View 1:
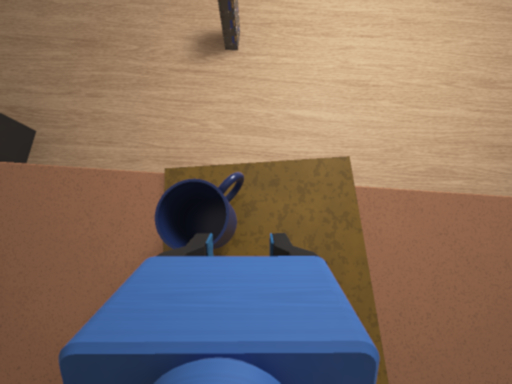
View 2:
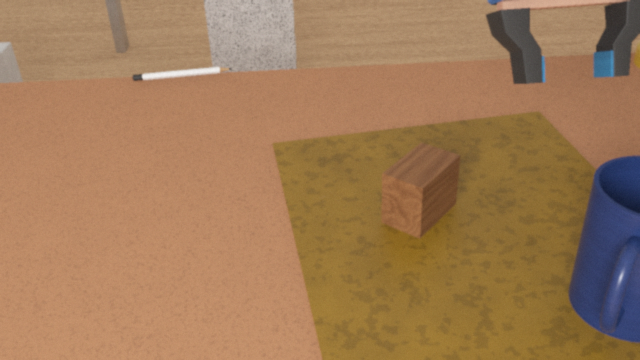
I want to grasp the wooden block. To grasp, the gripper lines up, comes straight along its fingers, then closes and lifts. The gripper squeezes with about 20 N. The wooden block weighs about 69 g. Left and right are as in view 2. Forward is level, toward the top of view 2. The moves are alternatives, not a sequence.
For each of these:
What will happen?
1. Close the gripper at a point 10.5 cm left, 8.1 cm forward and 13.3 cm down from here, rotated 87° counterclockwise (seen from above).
It slips out as the fingers close.
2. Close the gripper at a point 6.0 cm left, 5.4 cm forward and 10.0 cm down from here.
The fingers miss it, and close on air.
